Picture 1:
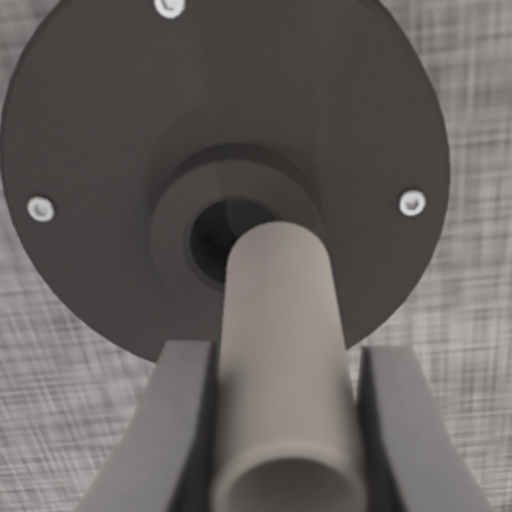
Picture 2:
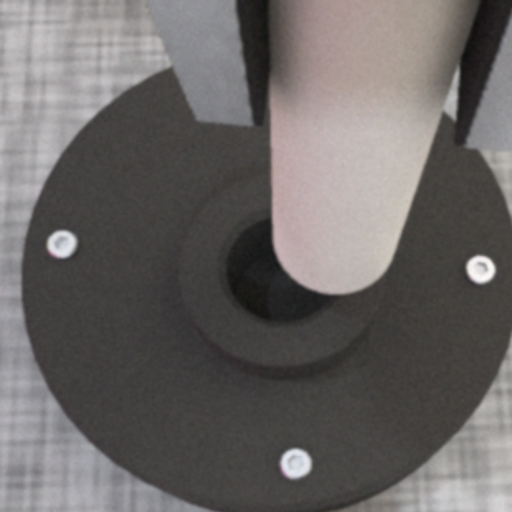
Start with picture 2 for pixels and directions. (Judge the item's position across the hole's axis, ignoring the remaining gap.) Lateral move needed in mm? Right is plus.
-8.3 mm
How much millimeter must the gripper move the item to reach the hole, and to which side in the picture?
8.3 mm to the left
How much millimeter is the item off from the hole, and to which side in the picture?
8.3 mm to the right
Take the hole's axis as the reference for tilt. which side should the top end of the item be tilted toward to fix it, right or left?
left
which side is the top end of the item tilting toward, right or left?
right
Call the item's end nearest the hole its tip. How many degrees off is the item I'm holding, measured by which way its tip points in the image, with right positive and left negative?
-2.6°
